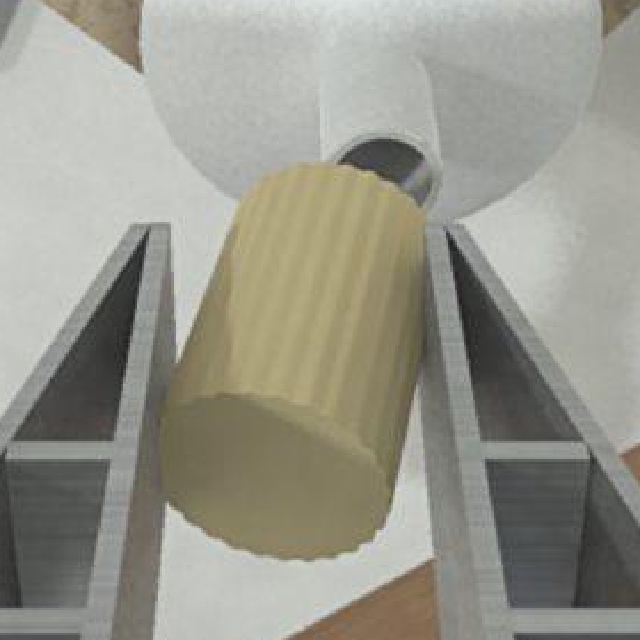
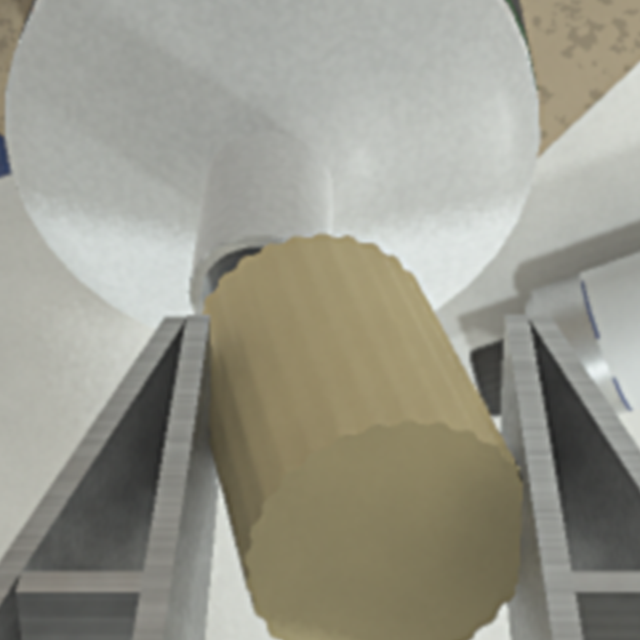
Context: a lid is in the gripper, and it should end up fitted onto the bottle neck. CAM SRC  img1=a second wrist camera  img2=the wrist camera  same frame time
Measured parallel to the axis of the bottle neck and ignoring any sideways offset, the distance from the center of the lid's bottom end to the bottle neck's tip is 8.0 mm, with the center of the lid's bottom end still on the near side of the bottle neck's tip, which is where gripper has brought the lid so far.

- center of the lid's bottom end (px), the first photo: [336, 244]
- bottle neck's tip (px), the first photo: [382, 180]
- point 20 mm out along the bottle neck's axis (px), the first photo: [395, 324]
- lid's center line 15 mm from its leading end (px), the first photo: [298, 374]
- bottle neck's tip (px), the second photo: [259, 295]
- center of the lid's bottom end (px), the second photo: [312, 344]
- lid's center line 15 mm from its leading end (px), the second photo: [356, 456]
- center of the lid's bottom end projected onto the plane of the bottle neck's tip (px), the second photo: [314, 282]
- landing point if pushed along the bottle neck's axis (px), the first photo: [334, 191]
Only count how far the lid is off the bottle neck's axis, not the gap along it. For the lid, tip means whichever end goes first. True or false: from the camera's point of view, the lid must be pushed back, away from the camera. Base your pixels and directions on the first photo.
False
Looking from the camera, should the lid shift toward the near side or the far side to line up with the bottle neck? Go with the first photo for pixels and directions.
Near side
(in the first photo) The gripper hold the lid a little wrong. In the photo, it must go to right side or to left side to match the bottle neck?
Right side
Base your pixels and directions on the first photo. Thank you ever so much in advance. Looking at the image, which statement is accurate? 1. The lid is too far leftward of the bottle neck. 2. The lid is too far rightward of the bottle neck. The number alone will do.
1
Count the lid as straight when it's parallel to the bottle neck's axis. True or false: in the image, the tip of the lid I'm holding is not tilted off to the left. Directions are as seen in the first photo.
True
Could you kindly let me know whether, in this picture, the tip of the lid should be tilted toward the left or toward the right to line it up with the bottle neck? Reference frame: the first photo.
The tip should be tilted toward the left.
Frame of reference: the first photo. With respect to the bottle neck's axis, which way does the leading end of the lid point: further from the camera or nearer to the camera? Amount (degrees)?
nearer, 6 deg
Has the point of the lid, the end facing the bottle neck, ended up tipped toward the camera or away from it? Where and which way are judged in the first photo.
Toward the camera
